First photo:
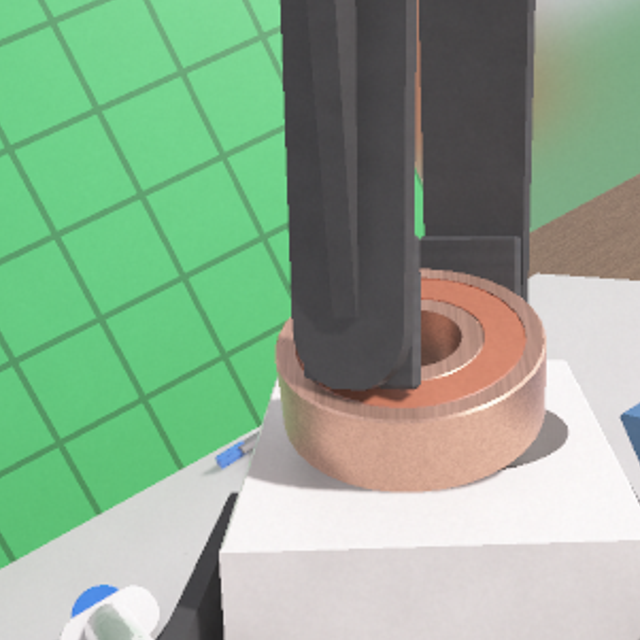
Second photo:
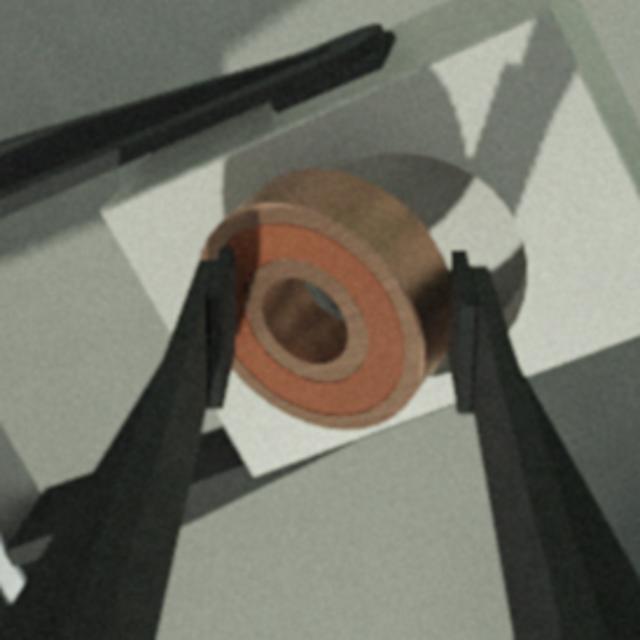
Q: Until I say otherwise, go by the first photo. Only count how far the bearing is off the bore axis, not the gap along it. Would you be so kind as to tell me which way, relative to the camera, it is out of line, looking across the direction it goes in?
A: Toward the camera
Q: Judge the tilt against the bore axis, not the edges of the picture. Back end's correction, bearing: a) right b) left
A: a
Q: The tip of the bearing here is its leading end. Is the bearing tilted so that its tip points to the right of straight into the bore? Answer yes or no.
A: yes
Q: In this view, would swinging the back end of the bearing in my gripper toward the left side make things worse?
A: Yes
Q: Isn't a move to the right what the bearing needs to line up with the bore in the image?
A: Yes
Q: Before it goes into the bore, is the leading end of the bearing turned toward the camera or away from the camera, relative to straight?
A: away
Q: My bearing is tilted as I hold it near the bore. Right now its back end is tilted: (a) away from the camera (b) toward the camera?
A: b
